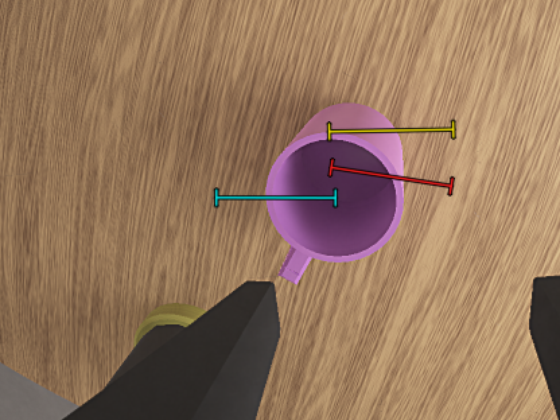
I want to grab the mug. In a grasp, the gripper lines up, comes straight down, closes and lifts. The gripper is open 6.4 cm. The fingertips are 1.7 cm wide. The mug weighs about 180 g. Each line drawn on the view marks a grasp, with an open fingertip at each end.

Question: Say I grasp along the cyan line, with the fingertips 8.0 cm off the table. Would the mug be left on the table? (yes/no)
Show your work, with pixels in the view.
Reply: Open fingertips: (216, 197) and (335, 197)
Way in: clear.
The fingers overlap it by 0.6 cm from their tips.
Width at the pads: 0.4 cm
Once gripped, the pads press on it about 5° from head-on.
Weight: about 180 g
Center of mass: (338, 180), 3.0 cm horizontally from the middle of where it's gripped
The pads can hold that.
Answer: no
